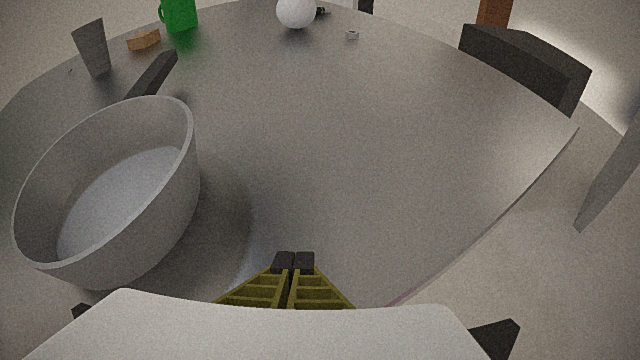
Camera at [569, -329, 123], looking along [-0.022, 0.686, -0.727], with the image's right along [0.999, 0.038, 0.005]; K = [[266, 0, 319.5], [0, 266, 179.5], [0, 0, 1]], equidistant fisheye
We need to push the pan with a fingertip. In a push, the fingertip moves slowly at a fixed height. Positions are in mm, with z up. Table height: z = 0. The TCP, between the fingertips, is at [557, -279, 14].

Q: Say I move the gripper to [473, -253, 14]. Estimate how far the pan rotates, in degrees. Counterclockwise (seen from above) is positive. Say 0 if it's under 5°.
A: 0

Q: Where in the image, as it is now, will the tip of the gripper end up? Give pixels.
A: [157, 210]
